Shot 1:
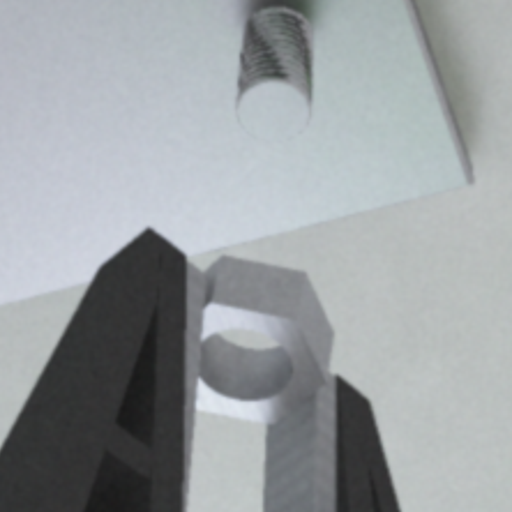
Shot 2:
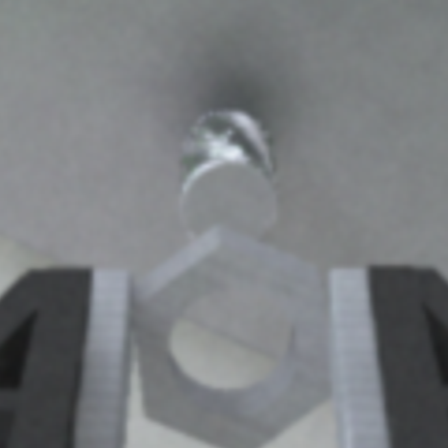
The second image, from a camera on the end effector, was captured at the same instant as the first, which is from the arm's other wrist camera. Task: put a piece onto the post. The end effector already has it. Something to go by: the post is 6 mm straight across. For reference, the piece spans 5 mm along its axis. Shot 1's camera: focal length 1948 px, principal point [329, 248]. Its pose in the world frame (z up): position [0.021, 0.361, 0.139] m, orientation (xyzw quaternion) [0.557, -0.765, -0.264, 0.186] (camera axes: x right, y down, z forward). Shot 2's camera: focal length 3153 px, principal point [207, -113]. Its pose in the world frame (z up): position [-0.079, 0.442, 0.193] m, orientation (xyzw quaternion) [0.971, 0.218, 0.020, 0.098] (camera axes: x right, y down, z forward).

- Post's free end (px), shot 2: [228, 207]
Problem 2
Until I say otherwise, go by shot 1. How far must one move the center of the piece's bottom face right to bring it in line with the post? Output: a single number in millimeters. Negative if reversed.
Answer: +0.5
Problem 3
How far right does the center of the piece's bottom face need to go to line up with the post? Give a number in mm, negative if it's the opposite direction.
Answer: +0.5
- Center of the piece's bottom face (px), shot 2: [228, 327]
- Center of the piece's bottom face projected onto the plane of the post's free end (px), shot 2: [228, 194]
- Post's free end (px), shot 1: [273, 112]
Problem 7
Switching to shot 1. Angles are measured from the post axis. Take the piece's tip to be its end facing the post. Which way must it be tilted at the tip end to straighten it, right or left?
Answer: left
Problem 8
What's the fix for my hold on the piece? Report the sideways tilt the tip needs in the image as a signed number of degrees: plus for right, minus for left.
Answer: -5.4°
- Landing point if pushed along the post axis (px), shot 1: [266, 118]
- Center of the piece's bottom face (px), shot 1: [253, 313]
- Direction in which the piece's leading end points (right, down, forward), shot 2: [-0.03, -0.10, 0.99]
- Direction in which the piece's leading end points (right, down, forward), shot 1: [0.11, -0.64, 0.76]
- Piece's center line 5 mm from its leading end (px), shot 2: [232, 352]
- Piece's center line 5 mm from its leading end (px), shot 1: [243, 364]
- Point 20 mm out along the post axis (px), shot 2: [228, 320]
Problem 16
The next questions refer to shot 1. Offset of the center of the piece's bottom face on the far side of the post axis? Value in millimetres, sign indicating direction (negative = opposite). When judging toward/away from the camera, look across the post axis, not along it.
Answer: +0.6
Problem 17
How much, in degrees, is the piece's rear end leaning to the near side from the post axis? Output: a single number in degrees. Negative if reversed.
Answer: -2.6
